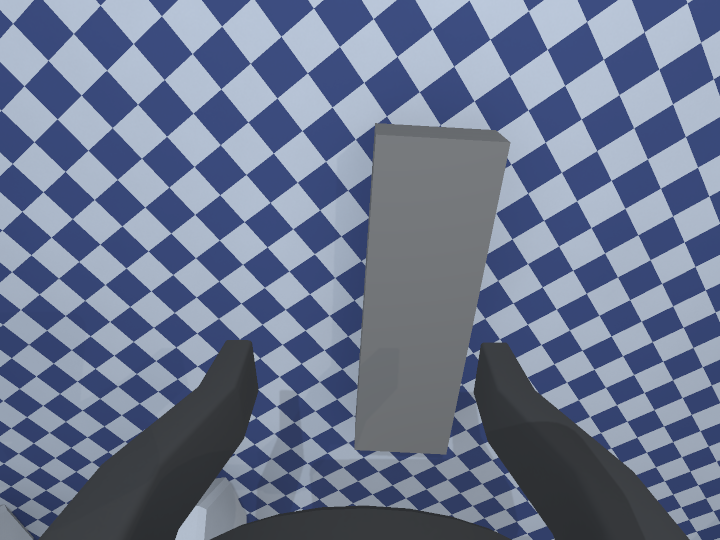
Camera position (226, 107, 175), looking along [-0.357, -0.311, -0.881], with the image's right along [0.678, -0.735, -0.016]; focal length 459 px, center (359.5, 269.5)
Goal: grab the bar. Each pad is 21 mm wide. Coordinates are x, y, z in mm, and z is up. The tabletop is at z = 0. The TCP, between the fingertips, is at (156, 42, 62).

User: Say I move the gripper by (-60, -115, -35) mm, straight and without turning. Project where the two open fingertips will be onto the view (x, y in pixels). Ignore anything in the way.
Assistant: (381, 510) and (519, 512)

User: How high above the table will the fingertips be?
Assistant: 27 mm

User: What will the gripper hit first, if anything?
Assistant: Nothing
